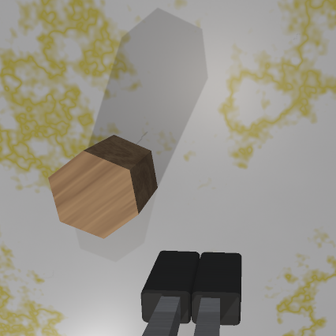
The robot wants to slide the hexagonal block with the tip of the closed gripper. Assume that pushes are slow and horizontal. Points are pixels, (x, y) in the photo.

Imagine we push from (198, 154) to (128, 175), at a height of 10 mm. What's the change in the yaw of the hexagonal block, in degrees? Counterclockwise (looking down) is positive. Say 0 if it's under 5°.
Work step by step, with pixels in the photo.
In the photo, it goes mostly left.
The center of mass is at (109, 183). Projected to the push's height, it's at (115, 178).
The push's line passes through the center of mass.
Pushing left, through the center of mass, slides it with almost no turn.
Answer: 0
